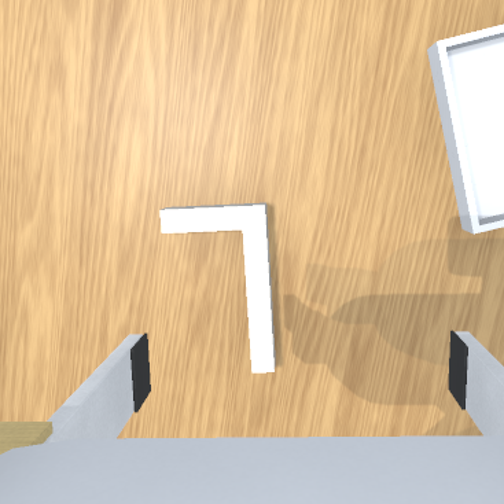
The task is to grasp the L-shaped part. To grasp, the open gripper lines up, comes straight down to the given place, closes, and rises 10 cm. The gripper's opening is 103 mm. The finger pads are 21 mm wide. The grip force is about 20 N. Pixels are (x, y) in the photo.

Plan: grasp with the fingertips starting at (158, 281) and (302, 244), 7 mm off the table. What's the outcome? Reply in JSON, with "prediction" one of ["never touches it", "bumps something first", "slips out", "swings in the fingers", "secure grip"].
{"prediction": "secure grip"}
